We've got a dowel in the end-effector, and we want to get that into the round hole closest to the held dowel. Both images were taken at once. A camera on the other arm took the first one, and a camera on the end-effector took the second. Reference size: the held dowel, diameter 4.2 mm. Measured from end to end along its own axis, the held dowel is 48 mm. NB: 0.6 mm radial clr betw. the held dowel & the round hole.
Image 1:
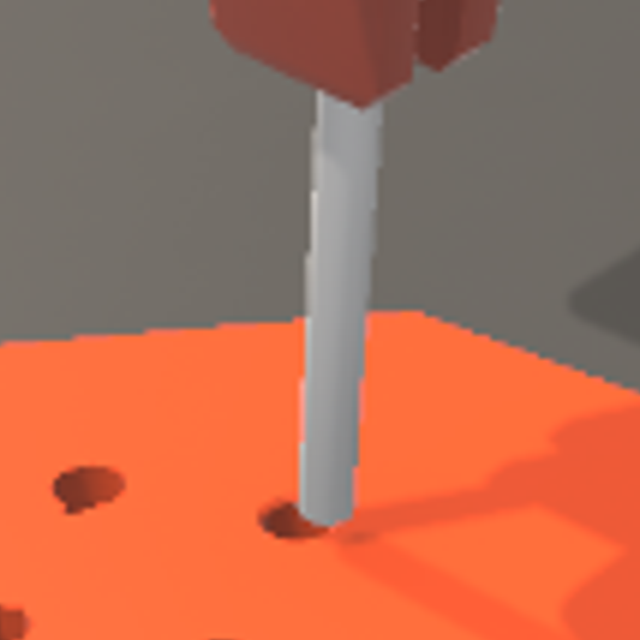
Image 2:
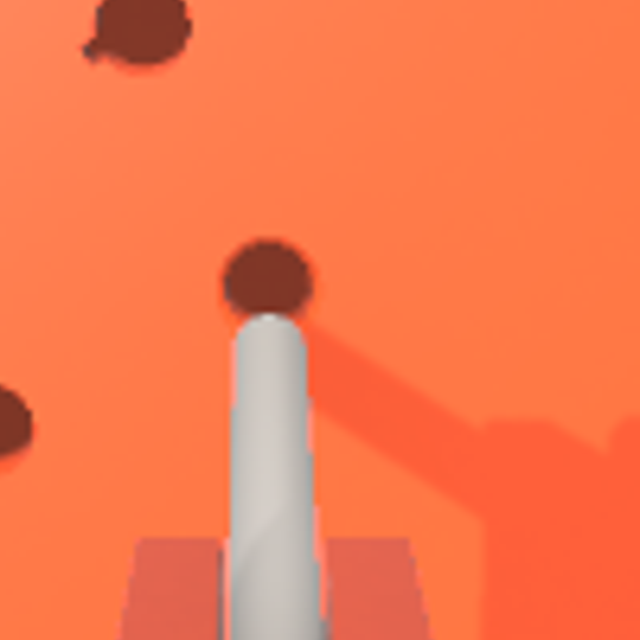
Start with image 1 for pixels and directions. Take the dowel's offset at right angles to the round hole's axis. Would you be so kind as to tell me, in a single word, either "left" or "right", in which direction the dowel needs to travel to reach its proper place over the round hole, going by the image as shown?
left
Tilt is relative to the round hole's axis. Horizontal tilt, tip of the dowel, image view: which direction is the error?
Left
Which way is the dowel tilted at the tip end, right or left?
Left
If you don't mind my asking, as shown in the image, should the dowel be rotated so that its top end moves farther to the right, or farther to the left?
Its top end should move 4° farther to the left.
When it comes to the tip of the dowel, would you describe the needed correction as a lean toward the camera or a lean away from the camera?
Toward
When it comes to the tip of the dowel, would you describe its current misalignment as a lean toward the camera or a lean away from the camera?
Away
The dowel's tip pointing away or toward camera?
away
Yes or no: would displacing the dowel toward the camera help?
No
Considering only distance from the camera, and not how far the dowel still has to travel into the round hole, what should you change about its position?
Move it farther from the camera
